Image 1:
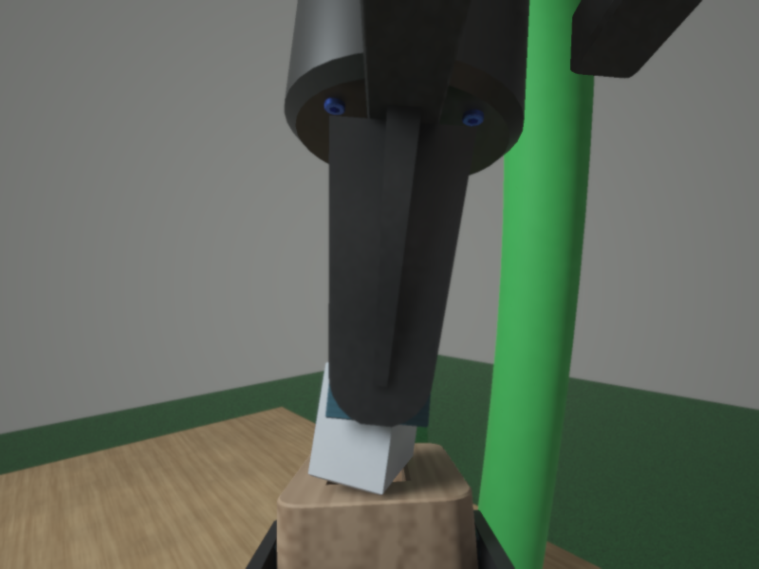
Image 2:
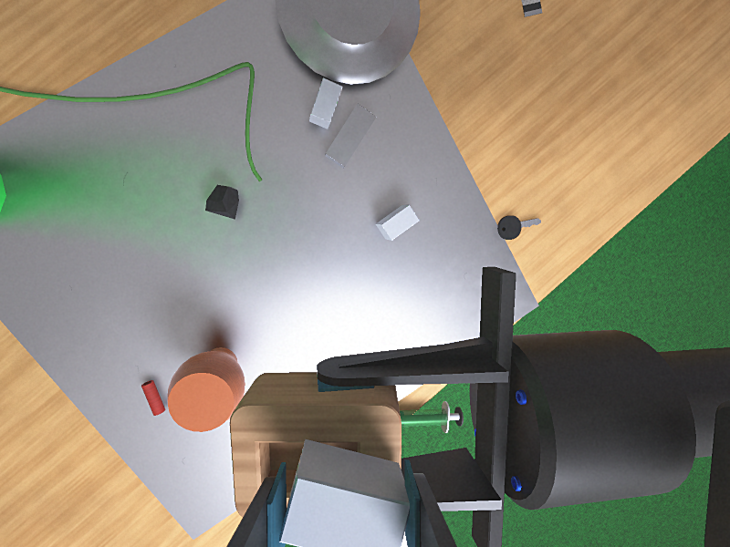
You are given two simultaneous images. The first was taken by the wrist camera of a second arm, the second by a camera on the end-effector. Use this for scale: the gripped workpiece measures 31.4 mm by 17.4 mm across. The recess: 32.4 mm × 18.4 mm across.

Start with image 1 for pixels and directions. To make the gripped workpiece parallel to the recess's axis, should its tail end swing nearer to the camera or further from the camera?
further
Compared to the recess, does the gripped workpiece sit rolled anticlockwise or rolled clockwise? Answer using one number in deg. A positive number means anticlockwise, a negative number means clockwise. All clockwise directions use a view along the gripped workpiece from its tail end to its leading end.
-16
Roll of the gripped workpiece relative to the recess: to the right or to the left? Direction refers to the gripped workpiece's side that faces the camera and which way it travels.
left
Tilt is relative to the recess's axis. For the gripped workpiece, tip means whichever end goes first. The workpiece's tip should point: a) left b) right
b
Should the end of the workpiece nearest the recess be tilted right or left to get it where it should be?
right
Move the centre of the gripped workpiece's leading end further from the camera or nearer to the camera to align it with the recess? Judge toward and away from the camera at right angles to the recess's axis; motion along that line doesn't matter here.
further
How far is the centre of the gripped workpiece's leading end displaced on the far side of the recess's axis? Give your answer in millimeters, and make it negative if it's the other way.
-12.3
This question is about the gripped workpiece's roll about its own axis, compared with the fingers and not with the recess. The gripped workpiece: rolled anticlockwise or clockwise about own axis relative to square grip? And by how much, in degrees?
clockwise, 16 degrees
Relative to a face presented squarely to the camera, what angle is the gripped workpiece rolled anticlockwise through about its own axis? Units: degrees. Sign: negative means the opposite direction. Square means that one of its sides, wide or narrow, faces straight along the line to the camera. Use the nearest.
-16
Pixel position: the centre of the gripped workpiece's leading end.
(366, 466)
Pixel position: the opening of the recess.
(370, 464)
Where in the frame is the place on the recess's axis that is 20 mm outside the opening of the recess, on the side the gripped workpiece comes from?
(367, 391)
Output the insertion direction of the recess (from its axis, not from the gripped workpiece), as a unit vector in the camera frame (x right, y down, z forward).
[0.05, 0.98, -0.18]
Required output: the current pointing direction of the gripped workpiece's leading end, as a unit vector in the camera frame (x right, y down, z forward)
[-0.15, 0.98, -0.10]
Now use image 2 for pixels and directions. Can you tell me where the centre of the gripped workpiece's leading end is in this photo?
(345, 476)
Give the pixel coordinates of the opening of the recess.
(308, 470)
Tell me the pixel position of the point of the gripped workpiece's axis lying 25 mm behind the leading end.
(346, 522)
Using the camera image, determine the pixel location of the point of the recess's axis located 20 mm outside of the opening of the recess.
(297, 516)
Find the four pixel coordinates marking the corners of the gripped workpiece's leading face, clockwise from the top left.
(306, 440), (396, 463), (383, 512), (292, 490)
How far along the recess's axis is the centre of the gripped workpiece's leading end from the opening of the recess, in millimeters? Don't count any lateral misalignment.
2.6 mm
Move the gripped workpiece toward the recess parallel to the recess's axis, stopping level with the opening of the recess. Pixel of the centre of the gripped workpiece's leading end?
(345, 471)
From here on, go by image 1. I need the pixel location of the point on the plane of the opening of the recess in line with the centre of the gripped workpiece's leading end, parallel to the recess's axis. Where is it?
(366, 477)
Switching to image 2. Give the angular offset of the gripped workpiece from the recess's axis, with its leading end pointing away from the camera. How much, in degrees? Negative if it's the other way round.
12
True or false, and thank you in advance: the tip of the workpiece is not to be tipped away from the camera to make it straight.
True
